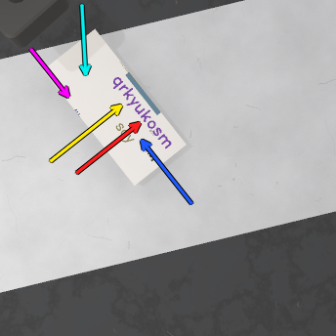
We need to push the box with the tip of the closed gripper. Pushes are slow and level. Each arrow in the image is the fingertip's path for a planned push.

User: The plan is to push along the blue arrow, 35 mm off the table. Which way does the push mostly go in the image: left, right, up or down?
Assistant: up

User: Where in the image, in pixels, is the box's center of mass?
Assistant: (115, 109)

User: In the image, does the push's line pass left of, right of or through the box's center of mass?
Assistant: Through it

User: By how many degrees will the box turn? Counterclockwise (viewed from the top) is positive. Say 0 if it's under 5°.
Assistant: 0
